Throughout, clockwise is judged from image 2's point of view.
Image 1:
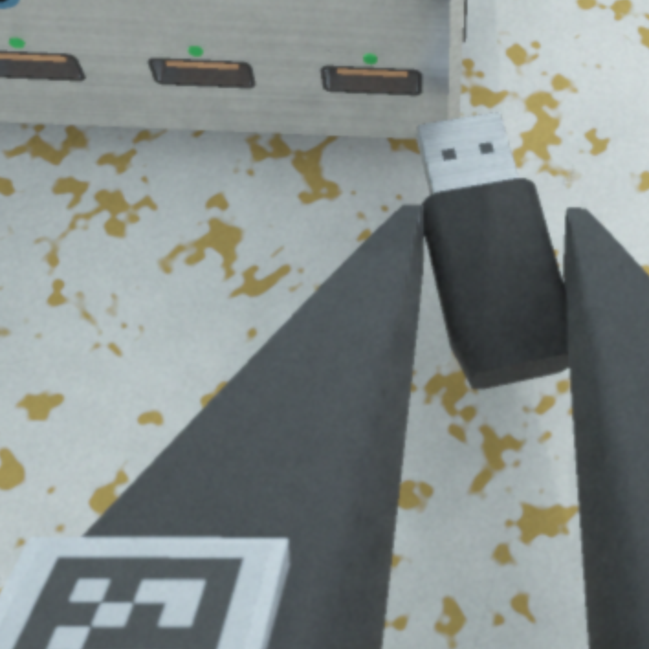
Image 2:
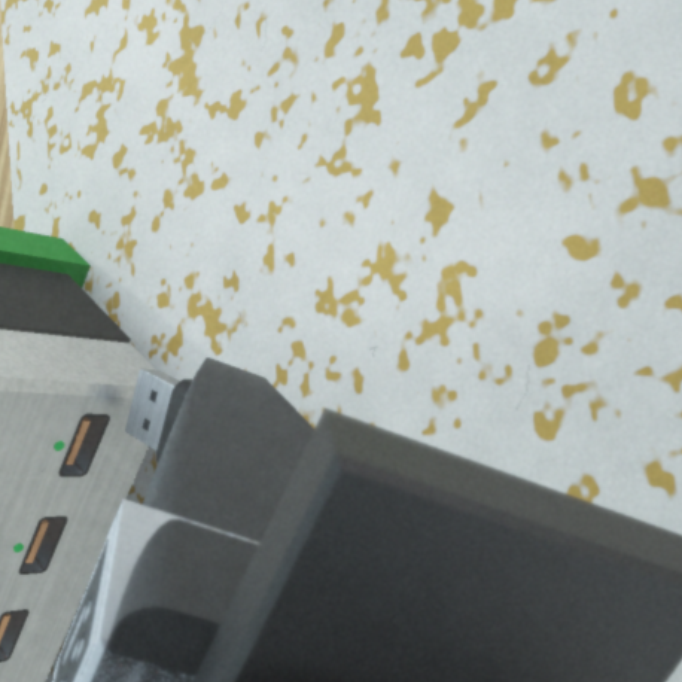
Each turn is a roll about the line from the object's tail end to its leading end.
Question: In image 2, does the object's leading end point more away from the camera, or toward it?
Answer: Away
